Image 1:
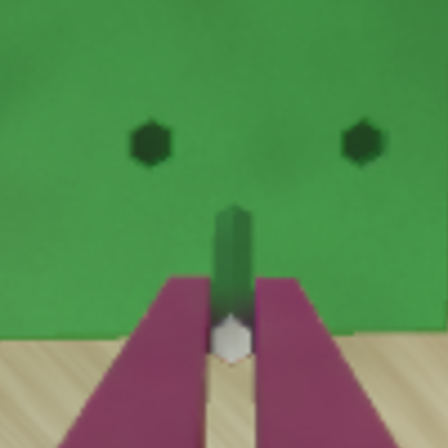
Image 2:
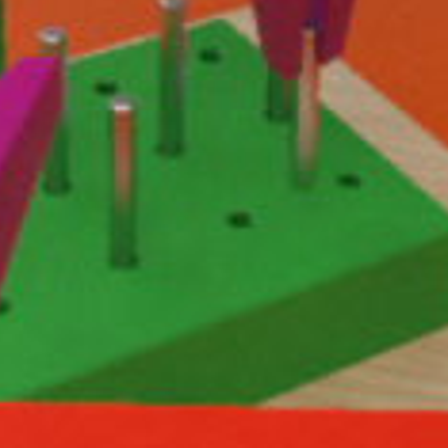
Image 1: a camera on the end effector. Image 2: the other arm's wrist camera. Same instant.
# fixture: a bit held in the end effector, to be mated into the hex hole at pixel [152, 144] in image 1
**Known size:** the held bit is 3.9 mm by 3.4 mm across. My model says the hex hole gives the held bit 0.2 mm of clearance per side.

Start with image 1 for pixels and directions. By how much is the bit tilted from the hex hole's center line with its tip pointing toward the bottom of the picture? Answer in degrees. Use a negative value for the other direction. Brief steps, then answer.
Tip at [233, 224]
30 mm back along its center line: [232, 331]
If it were straight, that would be at [290, 272]
The difference has a component of 59.5 px toward the bottom of the picture
At about 12.96 px/mm, that's 59.5 / 12.96 = 4.6 mm
Its tail end leans asin(4.6 / 30) = 9° that way, so its tip points toward the top of the picture
Answer: -9
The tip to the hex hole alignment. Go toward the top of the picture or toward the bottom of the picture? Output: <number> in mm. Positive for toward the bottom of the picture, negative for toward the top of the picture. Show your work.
Tip at [233, 224], hex hole at [152, 144]
Gap along the axis ≈ 8.4 mm
Pushed straight in, it lands at [221, 213]
Its miss has a component of 69.4 px toward the bottom of the picture
Scale that way ≈ 10.65 px/mm
Offset = 69.4 / 10.65 = 6.5 mm
Answer: -6.5
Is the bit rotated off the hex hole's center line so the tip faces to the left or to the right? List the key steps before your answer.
Tip at [233, 224]
30 mm back along its center line: [232, 331]
If it were straight, that would be at [290, 272]
The difference has a component of 57.0 px to the left
At about 12.96 px/mm, that's 57.0 / 12.96 = 4.4 mm
Its tail end leans asin(4.4 / 30) = 8° that way, so its tip points to the right
Answer: Right
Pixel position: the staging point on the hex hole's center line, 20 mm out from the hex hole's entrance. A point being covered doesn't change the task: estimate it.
[178, 165]
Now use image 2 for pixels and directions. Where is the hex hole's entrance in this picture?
[240, 218]
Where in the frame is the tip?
[302, 183]
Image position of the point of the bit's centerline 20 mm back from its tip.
[304, 88]
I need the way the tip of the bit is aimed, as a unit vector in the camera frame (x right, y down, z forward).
[-0.01, 0.70, 0.71]
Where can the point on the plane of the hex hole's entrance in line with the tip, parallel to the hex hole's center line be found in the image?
[300, 228]
